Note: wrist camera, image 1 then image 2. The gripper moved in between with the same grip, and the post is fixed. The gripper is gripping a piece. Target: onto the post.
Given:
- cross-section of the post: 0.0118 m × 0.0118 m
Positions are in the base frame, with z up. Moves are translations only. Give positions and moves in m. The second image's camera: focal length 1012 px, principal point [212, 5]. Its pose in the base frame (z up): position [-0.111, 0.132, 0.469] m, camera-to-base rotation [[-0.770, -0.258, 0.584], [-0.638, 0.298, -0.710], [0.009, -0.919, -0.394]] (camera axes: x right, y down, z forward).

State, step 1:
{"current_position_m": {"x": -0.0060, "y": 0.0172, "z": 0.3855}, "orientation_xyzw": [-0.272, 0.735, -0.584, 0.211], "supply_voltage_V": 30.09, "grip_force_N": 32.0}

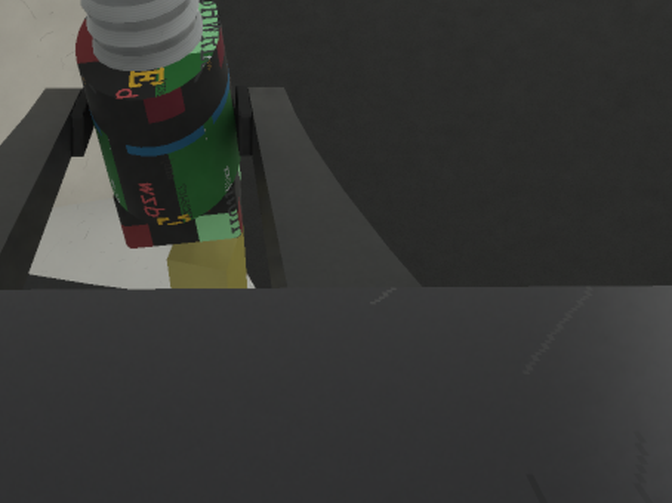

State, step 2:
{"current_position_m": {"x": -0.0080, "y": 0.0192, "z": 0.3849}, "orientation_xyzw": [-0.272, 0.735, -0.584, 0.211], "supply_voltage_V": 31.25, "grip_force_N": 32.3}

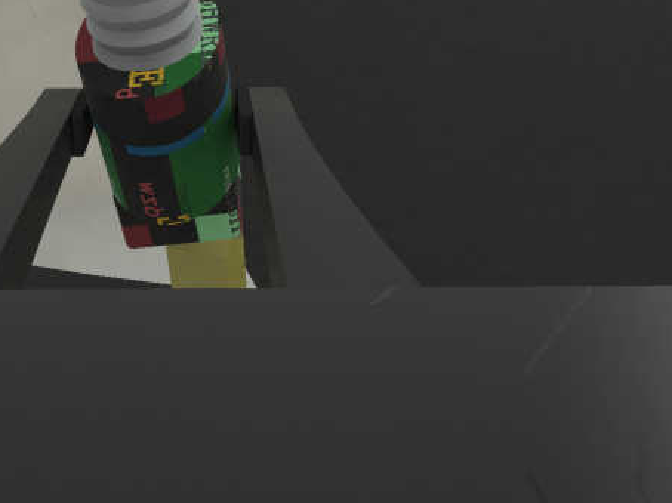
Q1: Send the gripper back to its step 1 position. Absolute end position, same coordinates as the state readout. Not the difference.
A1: {"x": -0.0060, "y": 0.0172, "z": 0.3855}
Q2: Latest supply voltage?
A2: 31.25 V
